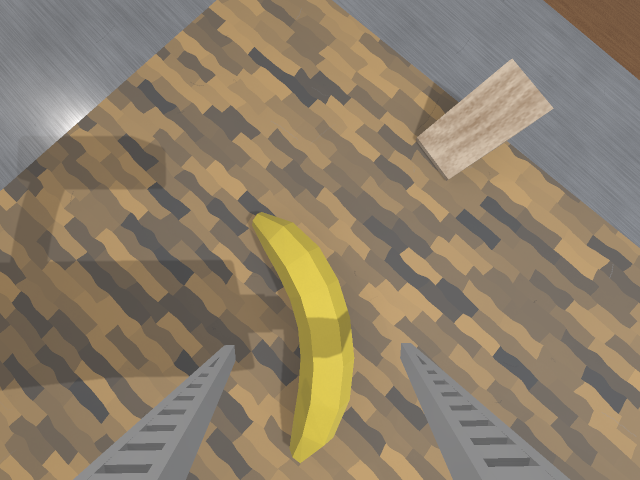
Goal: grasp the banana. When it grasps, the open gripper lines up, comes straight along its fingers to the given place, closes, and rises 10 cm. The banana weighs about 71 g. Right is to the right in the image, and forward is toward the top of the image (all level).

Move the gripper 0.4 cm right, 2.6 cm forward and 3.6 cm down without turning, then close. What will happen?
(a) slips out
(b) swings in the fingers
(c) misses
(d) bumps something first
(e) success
e
